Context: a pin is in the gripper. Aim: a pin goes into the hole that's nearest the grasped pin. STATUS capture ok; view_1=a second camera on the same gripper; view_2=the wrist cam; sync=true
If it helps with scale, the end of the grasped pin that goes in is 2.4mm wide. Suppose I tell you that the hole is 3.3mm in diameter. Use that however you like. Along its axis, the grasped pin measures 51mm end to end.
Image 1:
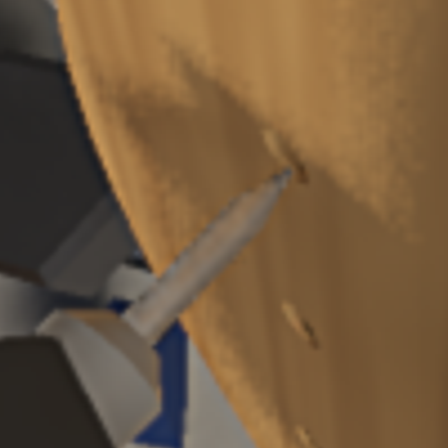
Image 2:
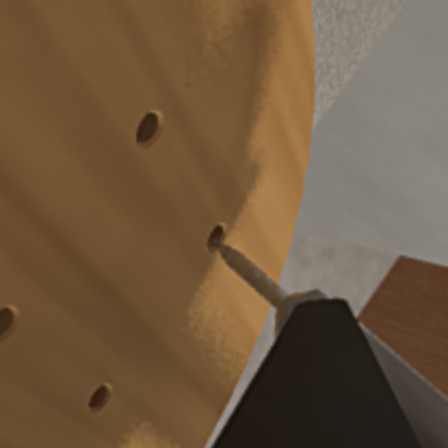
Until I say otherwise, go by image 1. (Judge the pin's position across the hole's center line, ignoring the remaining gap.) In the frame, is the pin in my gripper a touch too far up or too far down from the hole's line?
down

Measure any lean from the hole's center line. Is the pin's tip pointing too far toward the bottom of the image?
No

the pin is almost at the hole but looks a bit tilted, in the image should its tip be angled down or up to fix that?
its tip should be angled down.

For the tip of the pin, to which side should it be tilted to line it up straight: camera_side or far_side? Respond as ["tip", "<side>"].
["tip", "camera_side"]

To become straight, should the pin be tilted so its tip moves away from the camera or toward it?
It should be tilted so its tip moves toward the camera.
